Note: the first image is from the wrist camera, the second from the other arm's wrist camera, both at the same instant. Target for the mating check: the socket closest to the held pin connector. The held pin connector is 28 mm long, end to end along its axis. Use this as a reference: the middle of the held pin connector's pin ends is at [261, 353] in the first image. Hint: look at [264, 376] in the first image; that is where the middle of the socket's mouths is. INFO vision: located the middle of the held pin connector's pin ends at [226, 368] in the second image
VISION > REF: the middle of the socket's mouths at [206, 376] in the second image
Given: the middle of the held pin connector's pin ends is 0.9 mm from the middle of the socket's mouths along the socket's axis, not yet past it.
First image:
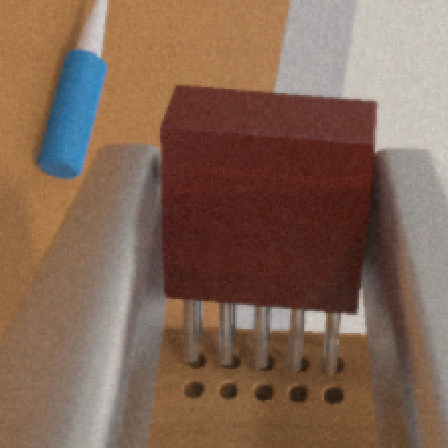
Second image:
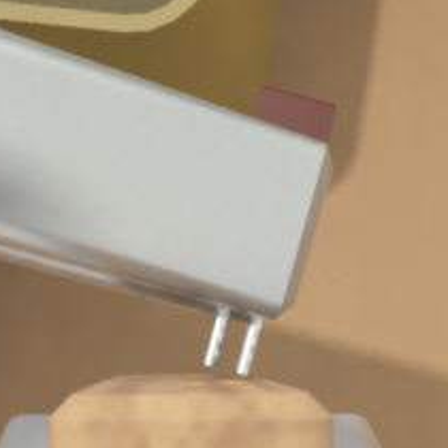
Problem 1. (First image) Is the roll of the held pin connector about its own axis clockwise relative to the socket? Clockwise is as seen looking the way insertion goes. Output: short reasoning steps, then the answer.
Across its tip, its midline runs from [186, 346] to [335, 360]
Matched to the socket, that would run from [186, 349] to [336, 357]
So it's rolled about 4° clockwise
Answer: Yes

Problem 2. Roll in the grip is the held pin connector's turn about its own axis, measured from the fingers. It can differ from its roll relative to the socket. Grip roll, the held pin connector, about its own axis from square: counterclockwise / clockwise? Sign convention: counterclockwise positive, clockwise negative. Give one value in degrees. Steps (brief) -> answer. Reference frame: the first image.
Across its tip, its midline runs from [186, 346] to [335, 360]
Square in the fingers, that would run from [185, 350] to [335, 355]
So it's rolled about 5° clockwise
Answer: -5

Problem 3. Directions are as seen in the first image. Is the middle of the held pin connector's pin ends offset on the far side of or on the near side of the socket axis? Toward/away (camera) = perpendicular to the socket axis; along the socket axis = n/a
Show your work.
The first image: tip at [261, 353], socket at [264, 376]
The second image: tip at [226, 368], socket at [206, 376]
Let g be the gap along the axis, d the offset away from the first image's camera, and s the offset to the right in the first image
s ≈ -0.3 mm
In the first image it looks 2.4 mm out along the axis: 0.55 g + 0.83 d = 2.4
In the second image it looks 0.9 mm out along the axis: 1.0 g - 0.02 s = 0.9
Solving: g = 0.9 mm, d = 2.3 mm
Answer: Far side

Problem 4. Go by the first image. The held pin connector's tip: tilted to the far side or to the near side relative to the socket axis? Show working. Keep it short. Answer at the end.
If it were straight, the held pin connector would be seen about 35° from end-on
It's seen about 50° from end-on
Its tail end leans 50 - 35 = 15° to the far side, so its tip points to the near side
Answer: Near side

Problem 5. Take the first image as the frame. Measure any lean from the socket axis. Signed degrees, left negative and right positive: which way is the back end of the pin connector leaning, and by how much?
+2°

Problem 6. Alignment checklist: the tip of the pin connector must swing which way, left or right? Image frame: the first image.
right

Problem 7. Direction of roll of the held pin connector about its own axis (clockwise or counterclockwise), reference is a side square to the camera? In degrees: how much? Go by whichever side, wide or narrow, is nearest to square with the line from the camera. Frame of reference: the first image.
Clockwise, 4 degrees
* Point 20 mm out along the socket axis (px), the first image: [265, 251]
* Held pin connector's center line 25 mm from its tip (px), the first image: [270, 139]
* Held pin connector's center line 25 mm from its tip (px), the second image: [288, 139]
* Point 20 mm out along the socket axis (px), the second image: [204, 187]
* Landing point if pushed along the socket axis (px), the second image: [226, 376]
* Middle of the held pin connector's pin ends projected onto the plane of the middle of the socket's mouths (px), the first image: [260, 358]
